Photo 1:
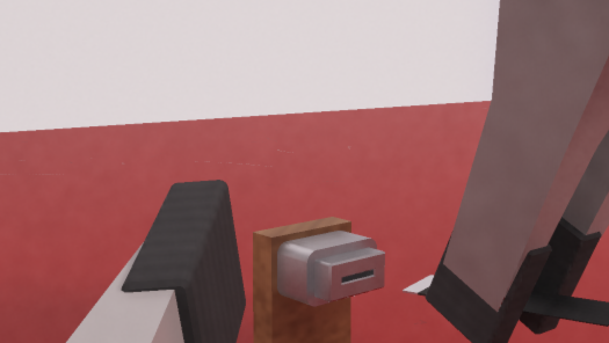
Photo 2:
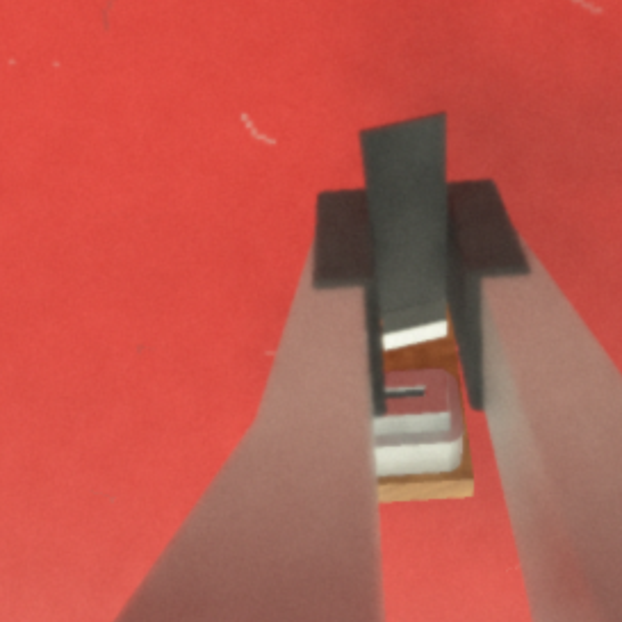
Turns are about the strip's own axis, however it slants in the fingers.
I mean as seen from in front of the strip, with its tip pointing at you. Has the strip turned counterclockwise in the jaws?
no
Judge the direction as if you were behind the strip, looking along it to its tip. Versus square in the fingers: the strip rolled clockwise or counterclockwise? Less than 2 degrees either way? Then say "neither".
counterclockwise
